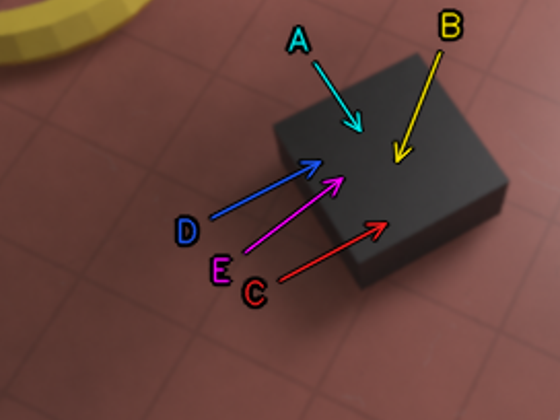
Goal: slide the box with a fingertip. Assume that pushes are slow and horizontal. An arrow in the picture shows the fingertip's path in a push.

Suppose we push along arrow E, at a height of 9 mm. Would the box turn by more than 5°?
Yes
